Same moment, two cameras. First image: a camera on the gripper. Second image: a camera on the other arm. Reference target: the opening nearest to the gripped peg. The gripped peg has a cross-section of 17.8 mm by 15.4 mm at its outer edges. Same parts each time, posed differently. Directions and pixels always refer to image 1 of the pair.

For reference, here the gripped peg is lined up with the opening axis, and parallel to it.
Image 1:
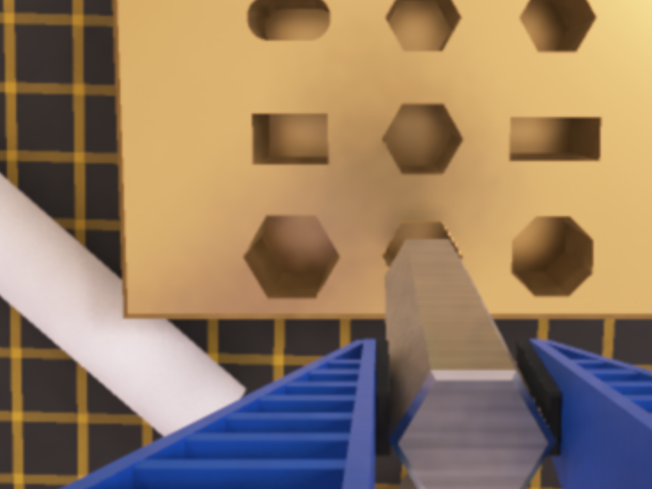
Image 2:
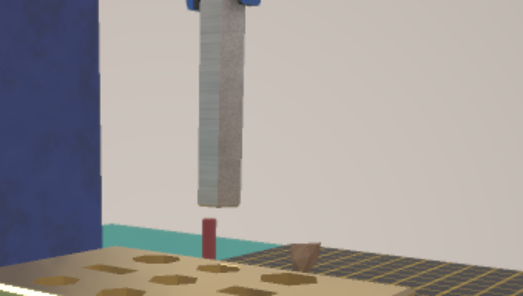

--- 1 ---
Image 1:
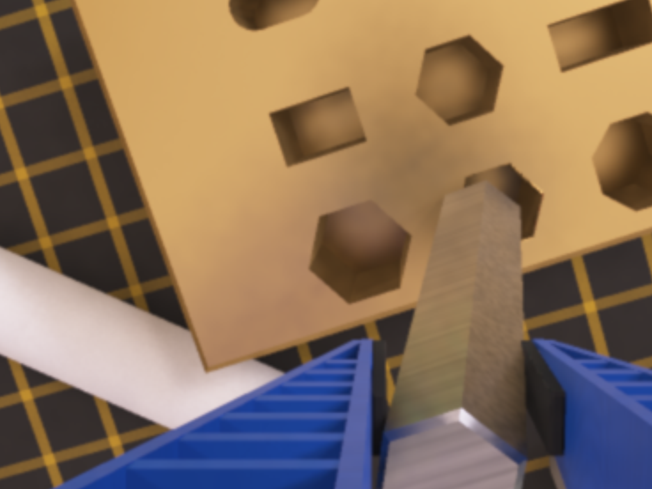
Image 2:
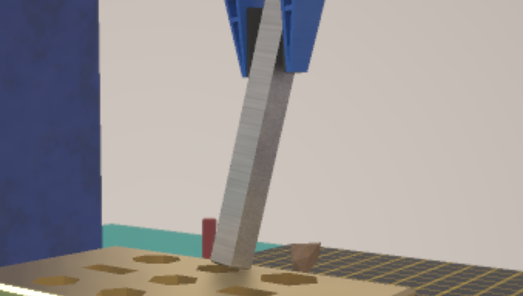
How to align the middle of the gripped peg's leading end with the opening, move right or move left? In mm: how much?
right, 4.3 mm

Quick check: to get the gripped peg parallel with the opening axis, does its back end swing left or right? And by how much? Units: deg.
right, 6°
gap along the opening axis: 2.0 mm
